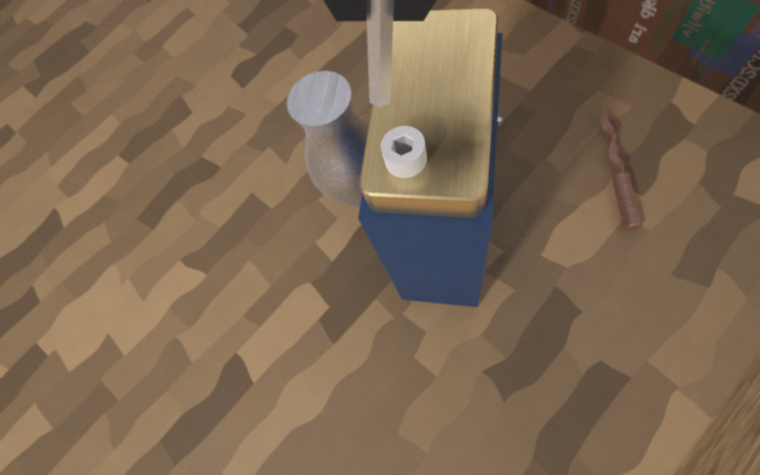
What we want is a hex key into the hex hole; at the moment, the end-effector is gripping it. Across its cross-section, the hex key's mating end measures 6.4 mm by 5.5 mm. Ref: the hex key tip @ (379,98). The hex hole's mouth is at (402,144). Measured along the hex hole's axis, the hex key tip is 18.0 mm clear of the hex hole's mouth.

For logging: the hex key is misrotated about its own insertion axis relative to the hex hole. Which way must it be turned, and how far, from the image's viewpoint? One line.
clockwise 7.8 degrees

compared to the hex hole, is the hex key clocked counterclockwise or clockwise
counterclockwise

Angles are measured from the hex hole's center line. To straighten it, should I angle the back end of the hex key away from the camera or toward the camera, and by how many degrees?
Away from the camera, 4.2 degrees

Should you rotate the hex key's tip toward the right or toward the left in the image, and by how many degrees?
Toward the right, 9.0°

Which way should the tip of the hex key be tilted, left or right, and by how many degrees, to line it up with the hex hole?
Right, 9.0 degrees

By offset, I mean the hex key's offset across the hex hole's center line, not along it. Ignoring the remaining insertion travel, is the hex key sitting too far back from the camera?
Yes.

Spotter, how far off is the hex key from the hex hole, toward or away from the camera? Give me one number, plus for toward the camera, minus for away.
-4.1 mm

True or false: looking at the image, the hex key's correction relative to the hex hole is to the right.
True
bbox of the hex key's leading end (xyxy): [369, 89, 390, 108]
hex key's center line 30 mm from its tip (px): (380,8)
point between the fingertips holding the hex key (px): (379,8)
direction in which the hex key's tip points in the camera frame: [0.00, 0.32, 0.95]
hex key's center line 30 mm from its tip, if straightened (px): (355,5)
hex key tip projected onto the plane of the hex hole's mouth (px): (389,136)
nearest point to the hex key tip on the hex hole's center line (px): (394,107)
